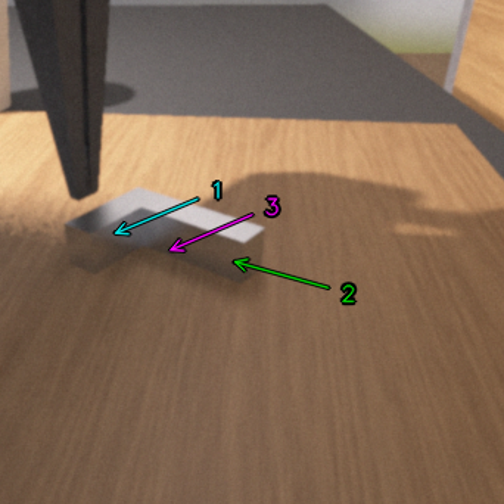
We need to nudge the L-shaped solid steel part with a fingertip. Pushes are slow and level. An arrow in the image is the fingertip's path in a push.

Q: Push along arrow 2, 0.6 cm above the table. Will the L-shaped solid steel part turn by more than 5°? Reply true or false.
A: false
